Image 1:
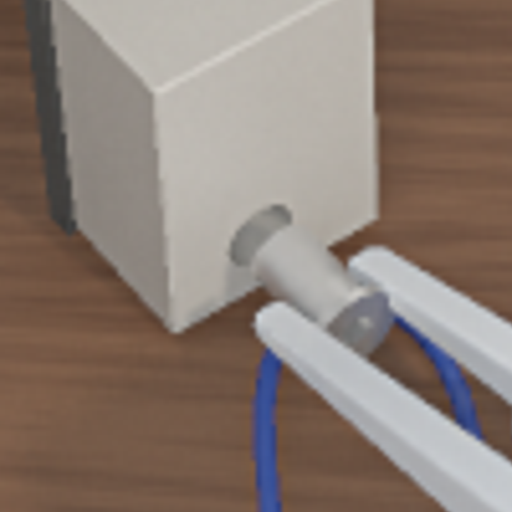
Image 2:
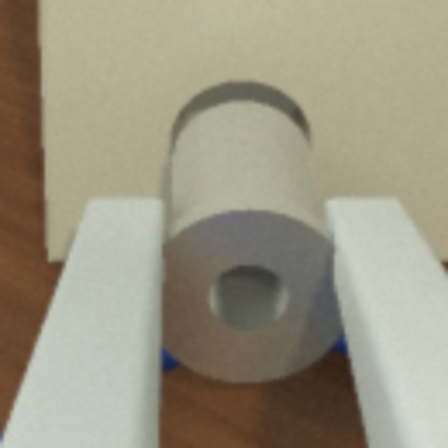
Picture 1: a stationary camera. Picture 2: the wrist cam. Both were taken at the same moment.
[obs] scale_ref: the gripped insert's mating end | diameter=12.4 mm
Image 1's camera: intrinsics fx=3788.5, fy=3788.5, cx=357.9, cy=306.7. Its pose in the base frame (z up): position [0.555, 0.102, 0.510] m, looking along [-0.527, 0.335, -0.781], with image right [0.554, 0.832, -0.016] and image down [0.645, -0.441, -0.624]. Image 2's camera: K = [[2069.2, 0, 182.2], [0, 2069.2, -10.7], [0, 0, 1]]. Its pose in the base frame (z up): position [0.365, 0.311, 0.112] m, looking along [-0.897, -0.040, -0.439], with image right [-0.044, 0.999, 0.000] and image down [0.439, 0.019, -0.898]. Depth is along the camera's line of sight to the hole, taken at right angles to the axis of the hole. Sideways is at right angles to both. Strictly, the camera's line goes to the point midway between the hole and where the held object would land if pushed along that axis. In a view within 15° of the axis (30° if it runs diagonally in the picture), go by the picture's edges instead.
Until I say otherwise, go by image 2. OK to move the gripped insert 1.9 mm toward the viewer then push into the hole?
Not yet. That move goes the wrong way. Shift the gripped insert 1.9 mm away from the viewer. Then slide it straight in.
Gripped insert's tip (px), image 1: (281, 253)
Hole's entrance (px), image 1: (260, 235)
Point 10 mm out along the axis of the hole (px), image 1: (294, 272)
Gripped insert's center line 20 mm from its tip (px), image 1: (351, 327)
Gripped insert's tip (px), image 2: (241, 162)
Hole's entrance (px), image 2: (240, 143)
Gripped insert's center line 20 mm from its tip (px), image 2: (247, 289)
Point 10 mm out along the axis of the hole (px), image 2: (243, 200)
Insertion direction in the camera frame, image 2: [0.00, -0.44, 0.90]
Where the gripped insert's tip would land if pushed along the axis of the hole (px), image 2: (239, 125)
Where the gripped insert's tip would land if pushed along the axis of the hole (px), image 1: (259, 229)
